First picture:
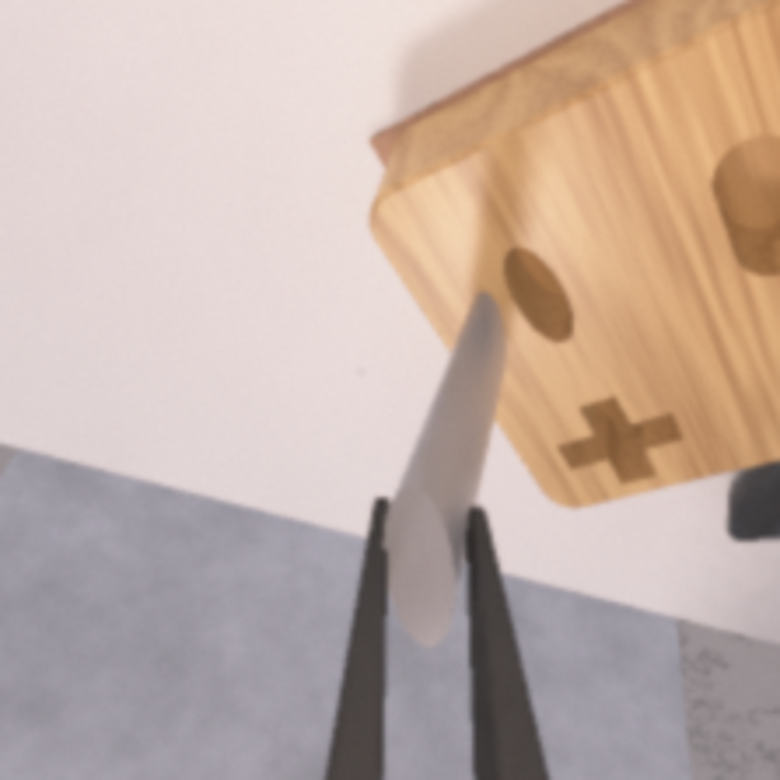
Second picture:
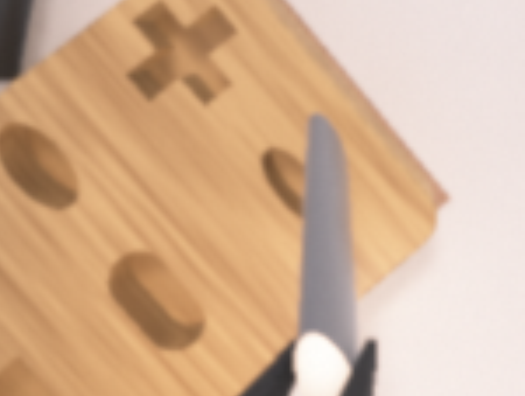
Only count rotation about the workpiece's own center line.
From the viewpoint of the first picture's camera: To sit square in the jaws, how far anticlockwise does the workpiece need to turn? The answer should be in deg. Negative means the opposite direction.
-13.5
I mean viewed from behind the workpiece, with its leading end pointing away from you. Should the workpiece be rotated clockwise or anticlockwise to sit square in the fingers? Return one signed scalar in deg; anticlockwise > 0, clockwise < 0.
-13.5
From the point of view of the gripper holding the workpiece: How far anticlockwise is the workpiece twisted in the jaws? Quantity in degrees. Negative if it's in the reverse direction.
13.5
